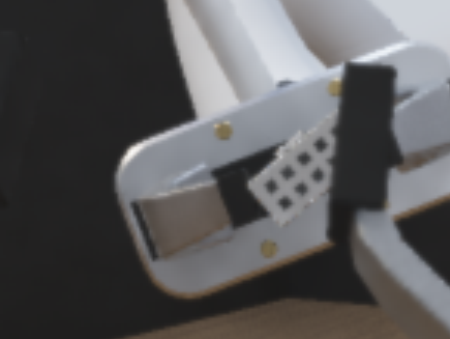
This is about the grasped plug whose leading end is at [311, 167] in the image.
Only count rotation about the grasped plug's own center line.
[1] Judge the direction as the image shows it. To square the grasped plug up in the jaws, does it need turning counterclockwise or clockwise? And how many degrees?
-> clockwise, 18.9 degrees

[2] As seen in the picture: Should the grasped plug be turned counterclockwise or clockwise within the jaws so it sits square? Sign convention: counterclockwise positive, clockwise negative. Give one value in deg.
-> -18.9

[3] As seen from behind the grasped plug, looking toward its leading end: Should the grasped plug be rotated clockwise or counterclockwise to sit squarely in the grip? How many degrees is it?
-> counterclockwise, 18.9 degrees

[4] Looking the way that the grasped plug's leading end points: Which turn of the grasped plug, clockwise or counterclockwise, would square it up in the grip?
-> counterclockwise
